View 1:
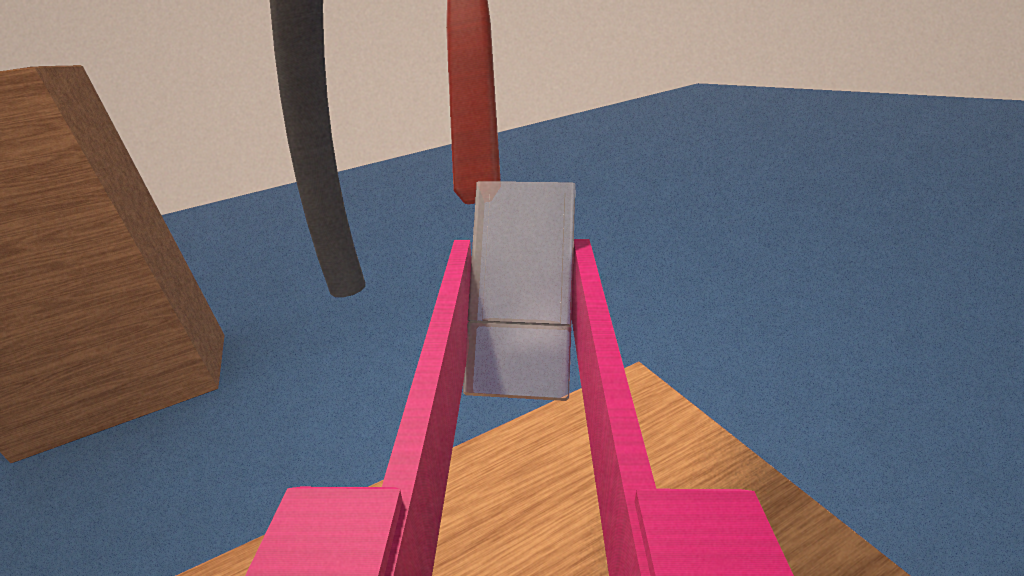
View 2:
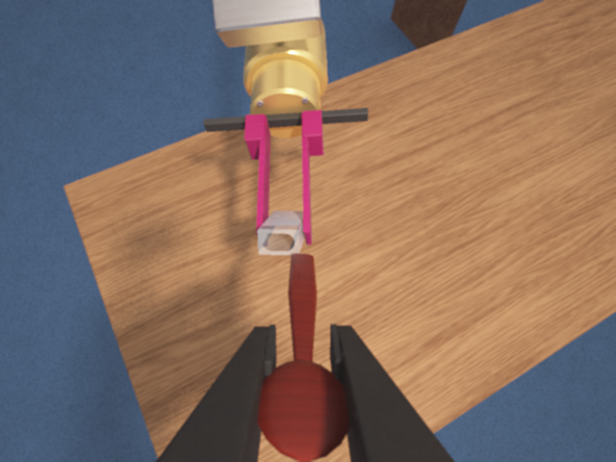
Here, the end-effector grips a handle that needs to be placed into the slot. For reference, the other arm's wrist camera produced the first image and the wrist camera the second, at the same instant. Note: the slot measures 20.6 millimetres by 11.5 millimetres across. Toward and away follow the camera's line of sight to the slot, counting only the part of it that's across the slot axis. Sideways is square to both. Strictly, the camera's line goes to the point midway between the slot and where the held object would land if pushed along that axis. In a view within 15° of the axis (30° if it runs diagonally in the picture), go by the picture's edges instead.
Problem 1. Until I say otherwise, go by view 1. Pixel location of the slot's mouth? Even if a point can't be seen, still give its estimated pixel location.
(527, 193)
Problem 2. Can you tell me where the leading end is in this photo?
(477, 201)
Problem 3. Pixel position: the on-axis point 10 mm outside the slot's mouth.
(529, 159)
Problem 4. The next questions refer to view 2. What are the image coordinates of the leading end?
(302, 255)
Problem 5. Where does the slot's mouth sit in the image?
(278, 242)
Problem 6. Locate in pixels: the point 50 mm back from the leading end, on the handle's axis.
(302, 287)
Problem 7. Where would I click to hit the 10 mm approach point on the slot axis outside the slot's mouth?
(275, 247)
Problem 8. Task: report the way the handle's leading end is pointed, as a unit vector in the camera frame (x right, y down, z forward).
[-0.02, -0.25, 0.97]
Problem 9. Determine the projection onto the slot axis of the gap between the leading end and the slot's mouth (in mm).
0.6 mm
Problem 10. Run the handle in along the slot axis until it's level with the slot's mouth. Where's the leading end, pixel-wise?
(302, 255)
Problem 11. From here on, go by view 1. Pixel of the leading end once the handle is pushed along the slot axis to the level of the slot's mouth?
(477, 203)
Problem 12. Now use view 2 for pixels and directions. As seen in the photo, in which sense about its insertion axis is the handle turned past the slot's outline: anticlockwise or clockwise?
clockwise
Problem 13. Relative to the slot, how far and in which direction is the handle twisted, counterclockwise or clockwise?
It's twisted 6° clockwise.
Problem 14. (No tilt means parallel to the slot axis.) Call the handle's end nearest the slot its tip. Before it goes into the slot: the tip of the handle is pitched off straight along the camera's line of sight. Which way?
Away from the lens
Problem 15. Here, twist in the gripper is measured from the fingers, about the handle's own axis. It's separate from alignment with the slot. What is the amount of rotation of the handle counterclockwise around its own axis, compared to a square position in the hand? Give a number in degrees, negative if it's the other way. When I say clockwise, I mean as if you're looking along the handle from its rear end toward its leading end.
-6
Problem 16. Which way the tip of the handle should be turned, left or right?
It should be turned to the right.
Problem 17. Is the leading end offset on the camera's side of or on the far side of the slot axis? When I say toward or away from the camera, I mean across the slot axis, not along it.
far side
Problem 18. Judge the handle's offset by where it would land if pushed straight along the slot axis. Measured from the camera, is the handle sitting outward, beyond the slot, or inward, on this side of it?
Outward
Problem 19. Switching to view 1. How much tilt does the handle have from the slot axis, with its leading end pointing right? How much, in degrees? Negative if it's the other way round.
+7
